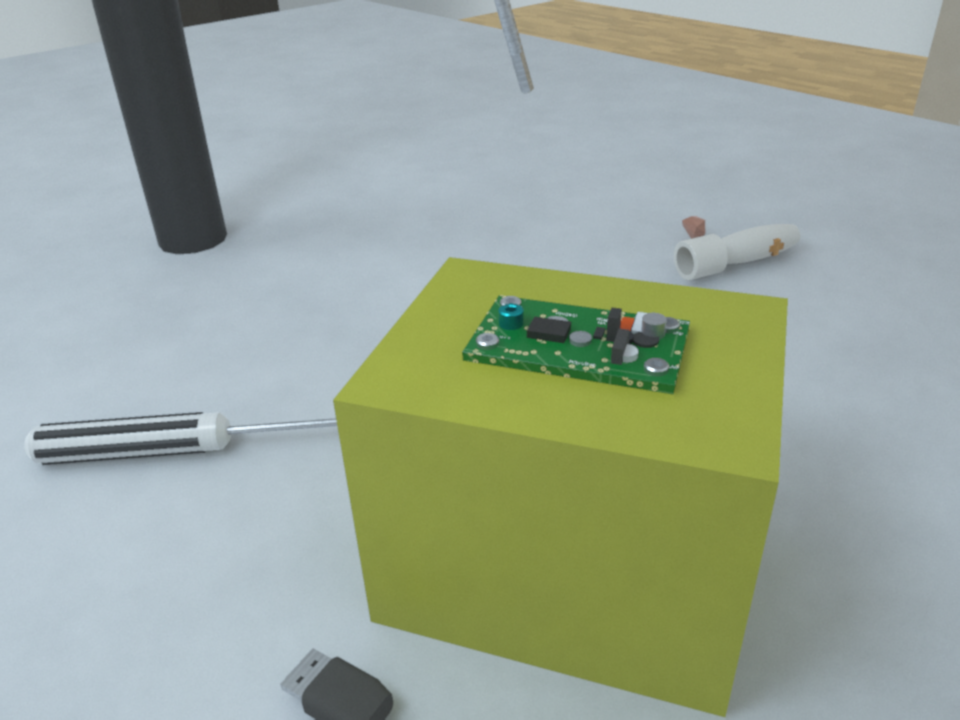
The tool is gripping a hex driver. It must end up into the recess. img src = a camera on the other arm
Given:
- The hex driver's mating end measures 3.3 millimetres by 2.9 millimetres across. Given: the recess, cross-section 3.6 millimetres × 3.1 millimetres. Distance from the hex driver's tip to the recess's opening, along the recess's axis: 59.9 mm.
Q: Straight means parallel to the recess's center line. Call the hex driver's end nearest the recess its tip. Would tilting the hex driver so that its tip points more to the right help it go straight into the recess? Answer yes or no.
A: no

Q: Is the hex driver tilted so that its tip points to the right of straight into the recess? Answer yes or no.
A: yes

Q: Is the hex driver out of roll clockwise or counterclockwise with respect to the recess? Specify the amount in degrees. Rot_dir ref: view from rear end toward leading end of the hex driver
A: Unclear from this view: somewhere between 15.0° clockwise and 20.0° counterclockwise. I'd look again from closer, or from another side.

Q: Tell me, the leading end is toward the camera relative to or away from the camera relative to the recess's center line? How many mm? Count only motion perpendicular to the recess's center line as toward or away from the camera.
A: Away, 1.6 mm

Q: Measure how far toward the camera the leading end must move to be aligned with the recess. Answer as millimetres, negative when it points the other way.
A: 1.6

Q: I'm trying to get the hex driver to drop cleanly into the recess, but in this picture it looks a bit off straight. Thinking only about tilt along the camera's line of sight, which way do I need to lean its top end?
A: Away from the camera

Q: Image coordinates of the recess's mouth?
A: x=510, y=308

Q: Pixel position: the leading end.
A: x=527, y=90

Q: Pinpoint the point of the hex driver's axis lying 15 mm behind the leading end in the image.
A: x=510, y=31

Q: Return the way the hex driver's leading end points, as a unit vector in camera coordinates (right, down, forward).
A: [0.30, 0.70, 0.65]

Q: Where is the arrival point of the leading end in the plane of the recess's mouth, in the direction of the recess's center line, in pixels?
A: x=528, y=305

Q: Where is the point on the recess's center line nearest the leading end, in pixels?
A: x=507, y=93
